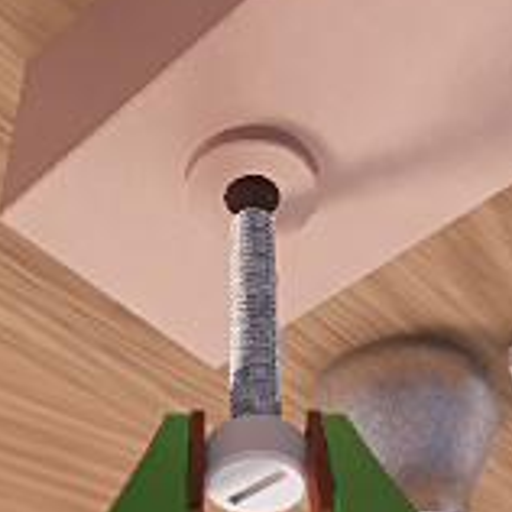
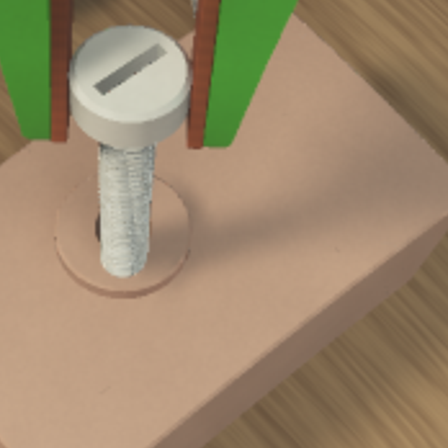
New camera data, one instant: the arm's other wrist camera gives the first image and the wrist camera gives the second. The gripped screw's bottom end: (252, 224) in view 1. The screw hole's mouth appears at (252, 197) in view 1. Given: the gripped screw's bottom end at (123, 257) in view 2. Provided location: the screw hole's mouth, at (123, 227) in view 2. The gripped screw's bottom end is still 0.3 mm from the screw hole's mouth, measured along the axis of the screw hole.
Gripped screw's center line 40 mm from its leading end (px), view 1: (256, 458)
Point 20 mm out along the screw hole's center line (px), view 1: (254, 308)
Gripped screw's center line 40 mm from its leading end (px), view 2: (129, 91)
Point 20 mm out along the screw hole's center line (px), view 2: (127, 158)
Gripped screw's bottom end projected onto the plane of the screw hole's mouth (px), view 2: (123, 258)
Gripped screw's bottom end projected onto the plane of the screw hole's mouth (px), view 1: (252, 223)
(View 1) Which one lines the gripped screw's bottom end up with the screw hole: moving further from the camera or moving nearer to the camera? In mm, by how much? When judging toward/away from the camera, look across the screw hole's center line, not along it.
Nearer, 4.4 mm
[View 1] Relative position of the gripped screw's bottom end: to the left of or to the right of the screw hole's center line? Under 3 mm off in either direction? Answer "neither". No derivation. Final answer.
neither
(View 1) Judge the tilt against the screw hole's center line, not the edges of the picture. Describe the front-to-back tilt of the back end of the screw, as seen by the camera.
Leaning toward the camera
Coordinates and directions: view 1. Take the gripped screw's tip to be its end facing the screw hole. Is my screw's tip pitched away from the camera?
Yes.
